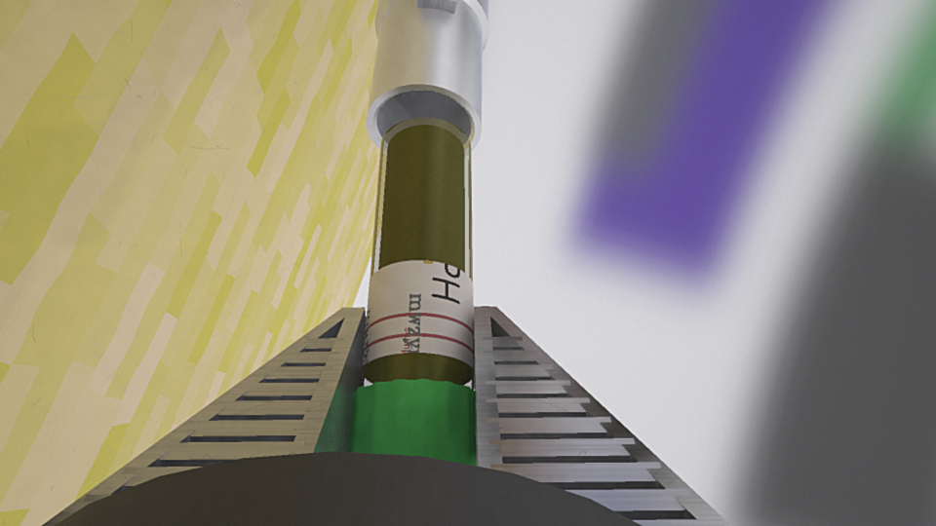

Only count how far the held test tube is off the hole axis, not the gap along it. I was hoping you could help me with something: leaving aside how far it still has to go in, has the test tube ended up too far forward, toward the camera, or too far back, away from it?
forward
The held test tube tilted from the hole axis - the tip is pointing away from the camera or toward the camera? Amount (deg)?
1.5° toward
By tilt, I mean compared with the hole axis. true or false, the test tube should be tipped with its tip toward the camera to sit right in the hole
false
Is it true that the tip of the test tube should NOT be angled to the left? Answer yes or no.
yes
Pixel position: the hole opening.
(423, 128)
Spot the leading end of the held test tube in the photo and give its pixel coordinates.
(426, 146)
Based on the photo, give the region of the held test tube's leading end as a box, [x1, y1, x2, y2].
[385, 117, 466, 172]
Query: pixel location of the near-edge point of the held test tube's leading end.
(428, 117)
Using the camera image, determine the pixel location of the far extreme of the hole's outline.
(421, 160)
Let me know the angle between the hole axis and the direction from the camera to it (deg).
45.7
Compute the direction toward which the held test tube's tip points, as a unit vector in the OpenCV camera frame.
[-0.01, -0.87, 0.50]
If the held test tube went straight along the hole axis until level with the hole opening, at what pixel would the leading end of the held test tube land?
(428, 121)
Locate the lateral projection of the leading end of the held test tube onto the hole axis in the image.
(421, 153)
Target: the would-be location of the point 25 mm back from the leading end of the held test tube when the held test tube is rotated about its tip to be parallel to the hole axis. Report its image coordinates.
(419, 237)
